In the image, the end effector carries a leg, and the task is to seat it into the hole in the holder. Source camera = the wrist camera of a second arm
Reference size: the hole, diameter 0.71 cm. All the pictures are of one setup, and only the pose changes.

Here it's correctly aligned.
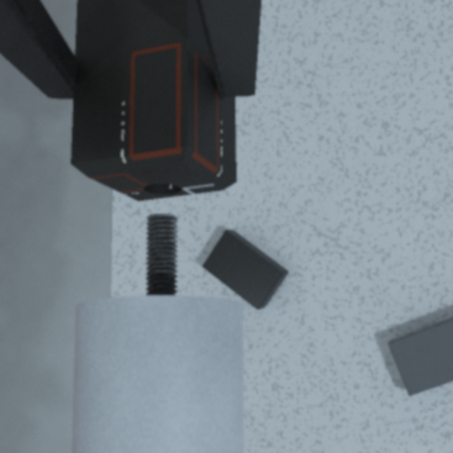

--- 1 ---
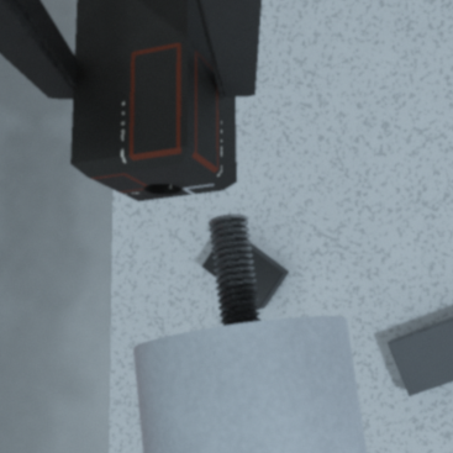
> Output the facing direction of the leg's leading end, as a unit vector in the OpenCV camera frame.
[-0.14, -0.97, 0.21]
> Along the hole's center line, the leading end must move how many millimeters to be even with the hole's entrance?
13.4 mm
